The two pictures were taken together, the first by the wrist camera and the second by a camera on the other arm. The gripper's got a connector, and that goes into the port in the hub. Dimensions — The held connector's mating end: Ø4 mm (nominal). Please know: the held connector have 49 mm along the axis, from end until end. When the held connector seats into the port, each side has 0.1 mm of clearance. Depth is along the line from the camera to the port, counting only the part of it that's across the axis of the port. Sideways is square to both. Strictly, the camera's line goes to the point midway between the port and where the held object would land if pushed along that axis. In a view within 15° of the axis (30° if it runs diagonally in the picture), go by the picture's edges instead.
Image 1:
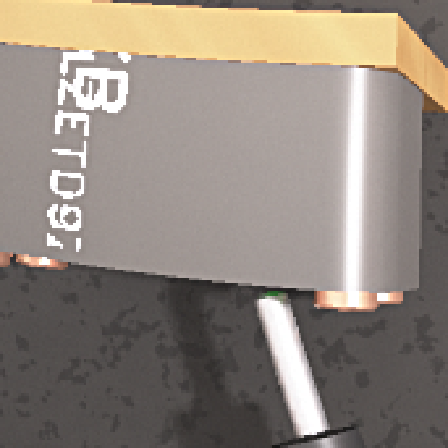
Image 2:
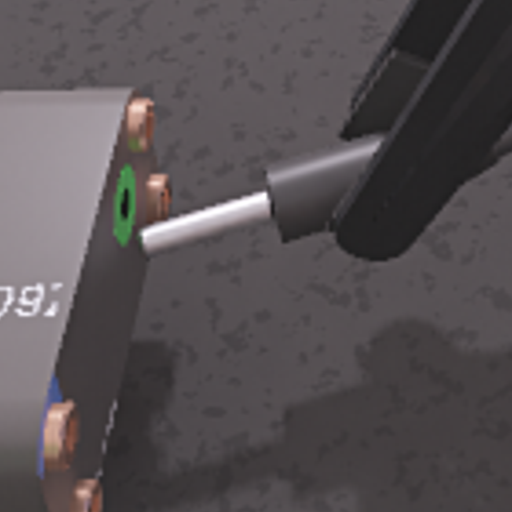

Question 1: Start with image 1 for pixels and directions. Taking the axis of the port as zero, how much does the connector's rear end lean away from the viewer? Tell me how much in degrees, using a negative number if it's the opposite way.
-6

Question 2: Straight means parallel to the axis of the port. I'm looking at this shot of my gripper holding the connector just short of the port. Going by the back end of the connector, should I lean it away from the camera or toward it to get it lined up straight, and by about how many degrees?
Away from the camera, 6°

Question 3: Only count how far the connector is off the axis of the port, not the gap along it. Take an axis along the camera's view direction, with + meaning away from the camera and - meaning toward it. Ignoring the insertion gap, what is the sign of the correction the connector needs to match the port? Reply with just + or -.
-

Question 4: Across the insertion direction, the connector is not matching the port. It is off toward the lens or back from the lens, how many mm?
Back from the lens, 6 mm.
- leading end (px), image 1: (269, 293)
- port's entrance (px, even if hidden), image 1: (275, 282)
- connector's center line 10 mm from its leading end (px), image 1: (293, 373)
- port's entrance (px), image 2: (125, 204)
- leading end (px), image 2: (139, 245)
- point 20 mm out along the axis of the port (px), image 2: (275, 201)
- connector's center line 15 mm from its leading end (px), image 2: (251, 211)
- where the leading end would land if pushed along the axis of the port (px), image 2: (128, 245)
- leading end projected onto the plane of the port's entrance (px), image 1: (269, 280)
